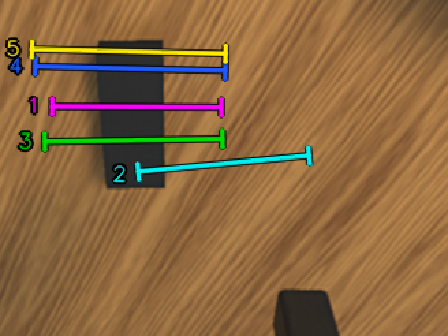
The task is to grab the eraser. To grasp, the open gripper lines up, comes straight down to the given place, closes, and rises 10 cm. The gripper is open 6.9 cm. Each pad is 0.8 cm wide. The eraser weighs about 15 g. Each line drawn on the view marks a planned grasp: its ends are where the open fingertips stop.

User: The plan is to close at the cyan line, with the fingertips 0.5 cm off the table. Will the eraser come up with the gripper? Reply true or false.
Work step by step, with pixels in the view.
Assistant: Open fingertips: (138, 171) and (308, 155)
Way in: a finger hits the eraser at (132, 173).
Answer: false
